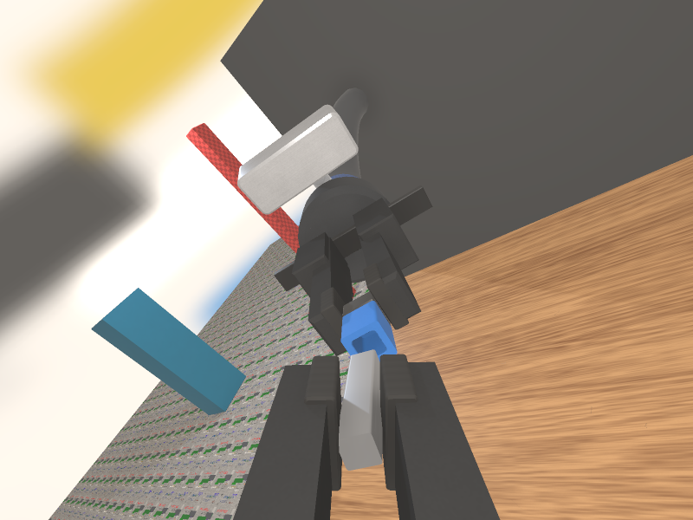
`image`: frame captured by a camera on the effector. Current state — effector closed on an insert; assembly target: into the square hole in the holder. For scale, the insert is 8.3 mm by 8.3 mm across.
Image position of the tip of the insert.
[366, 363]
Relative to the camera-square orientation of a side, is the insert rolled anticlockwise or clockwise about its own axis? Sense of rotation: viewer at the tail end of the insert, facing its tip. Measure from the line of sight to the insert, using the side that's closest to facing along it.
anticlockwise
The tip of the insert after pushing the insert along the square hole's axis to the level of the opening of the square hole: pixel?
[365, 345]
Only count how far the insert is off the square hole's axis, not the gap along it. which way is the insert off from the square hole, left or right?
left
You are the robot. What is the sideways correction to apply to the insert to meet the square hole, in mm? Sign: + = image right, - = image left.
+1.3 mm
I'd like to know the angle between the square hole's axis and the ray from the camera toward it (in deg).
30.7°
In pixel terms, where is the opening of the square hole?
[369, 346]
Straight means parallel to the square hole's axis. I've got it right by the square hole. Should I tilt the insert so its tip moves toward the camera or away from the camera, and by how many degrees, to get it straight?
Tip toward the camera, 2.0°
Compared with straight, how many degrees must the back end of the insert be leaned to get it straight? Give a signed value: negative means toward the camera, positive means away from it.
+2.0°
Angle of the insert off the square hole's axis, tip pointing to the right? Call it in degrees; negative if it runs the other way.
4.9
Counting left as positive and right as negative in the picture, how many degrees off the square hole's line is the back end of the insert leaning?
4.9°
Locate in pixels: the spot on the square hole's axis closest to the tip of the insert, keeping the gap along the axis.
[370, 365]
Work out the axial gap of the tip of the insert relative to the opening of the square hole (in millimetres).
10.9 mm
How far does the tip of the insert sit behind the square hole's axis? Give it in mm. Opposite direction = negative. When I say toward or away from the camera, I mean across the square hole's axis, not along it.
-0.5
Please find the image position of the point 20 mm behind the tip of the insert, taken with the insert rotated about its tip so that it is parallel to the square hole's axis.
[369, 409]
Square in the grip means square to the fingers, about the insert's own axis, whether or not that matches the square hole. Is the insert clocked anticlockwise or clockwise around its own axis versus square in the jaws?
anticlockwise
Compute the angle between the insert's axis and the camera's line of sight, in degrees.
31.8°
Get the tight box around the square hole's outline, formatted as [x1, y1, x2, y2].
[350, 329, 387, 363]
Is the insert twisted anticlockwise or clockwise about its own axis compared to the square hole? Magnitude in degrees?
clockwise, 11.3°
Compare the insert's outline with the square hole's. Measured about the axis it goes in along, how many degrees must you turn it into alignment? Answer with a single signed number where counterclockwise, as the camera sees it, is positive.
+11.3 degrees
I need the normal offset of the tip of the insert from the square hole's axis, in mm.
1.4 mm
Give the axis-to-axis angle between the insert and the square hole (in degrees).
5.3°
